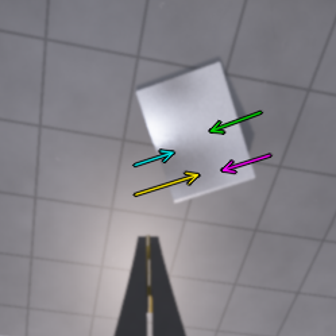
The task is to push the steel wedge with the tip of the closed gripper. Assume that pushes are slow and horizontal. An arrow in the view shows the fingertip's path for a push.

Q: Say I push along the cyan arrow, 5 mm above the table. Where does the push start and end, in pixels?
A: From [134, 165] to [172, 152]

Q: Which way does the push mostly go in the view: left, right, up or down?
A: right

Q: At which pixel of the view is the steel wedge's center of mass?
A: [199, 145]

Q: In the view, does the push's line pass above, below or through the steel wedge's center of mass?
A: Through it

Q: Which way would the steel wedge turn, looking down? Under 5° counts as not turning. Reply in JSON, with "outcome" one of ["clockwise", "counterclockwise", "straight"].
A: {"outcome": "straight"}
